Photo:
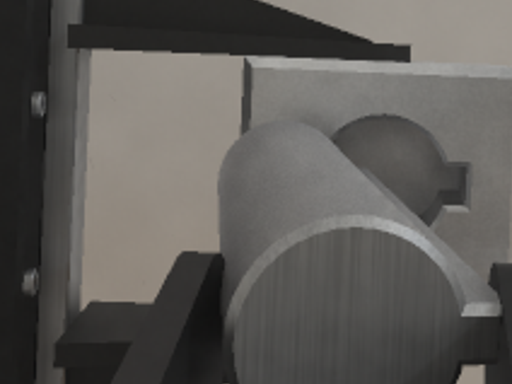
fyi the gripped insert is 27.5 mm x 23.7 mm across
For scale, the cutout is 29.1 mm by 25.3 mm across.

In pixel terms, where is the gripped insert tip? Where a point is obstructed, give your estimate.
(282,182)

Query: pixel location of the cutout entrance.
(382,183)

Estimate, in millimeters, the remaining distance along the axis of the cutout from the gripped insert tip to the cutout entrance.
Unclear from nearly end-on: probably 3 to 23 mm. A side view would settle it.

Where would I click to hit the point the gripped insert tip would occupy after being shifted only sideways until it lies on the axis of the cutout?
(381,188)

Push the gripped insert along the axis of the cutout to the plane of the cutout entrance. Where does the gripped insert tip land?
(286,178)

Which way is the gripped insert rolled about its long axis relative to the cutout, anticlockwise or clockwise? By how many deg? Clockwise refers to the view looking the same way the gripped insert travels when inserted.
0.0°

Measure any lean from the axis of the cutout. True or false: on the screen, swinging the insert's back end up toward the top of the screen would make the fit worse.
False

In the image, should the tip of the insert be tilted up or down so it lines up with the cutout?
down

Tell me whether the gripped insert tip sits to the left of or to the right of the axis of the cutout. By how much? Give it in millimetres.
18.6 mm left

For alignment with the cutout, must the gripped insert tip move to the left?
No

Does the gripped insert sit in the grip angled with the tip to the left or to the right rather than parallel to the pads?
Left

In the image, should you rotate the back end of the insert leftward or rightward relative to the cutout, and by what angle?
Leftward, 11.3°

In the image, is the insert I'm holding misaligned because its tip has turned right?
No
